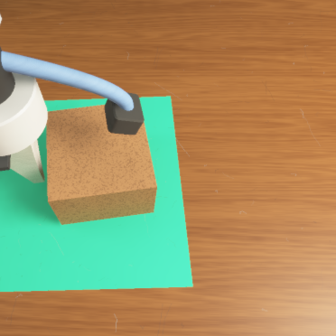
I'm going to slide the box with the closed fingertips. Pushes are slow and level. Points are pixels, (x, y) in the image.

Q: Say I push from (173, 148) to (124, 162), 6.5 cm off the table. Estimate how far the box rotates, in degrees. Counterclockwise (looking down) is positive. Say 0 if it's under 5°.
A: -12
